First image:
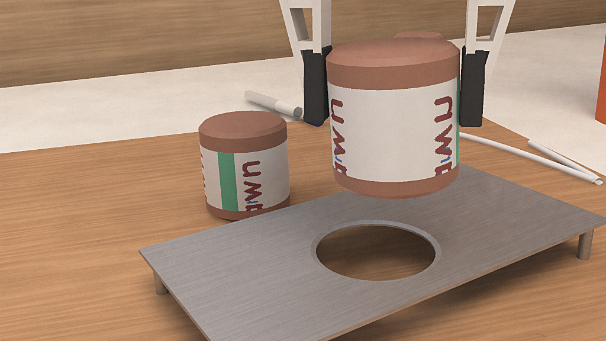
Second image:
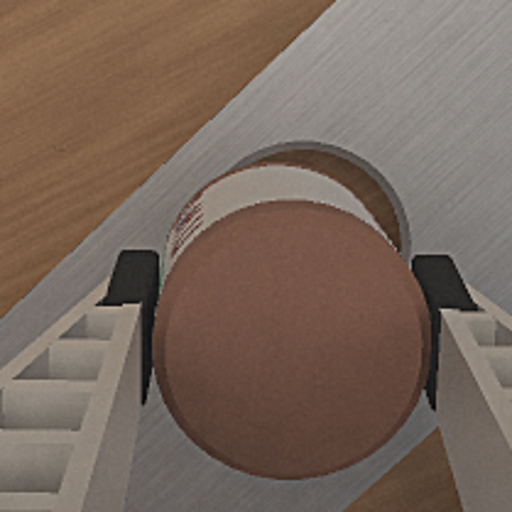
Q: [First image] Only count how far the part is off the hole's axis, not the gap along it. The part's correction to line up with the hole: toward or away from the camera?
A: Away

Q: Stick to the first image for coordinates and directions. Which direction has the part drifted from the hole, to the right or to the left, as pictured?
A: It has drifted to the right.

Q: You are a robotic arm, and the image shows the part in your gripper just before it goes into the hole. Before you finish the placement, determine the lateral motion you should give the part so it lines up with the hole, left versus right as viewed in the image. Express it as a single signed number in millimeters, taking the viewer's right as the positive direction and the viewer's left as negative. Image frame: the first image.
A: -6.8 mm

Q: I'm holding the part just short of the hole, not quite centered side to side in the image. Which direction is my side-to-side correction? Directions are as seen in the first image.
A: Leftward.

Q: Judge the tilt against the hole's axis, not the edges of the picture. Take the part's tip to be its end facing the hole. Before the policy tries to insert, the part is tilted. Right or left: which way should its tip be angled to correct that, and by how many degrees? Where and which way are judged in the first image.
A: Left, 2.6 degrees

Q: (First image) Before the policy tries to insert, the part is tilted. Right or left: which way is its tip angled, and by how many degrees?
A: Right, 2.6 degrees

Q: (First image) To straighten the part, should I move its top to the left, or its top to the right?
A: Top to the right
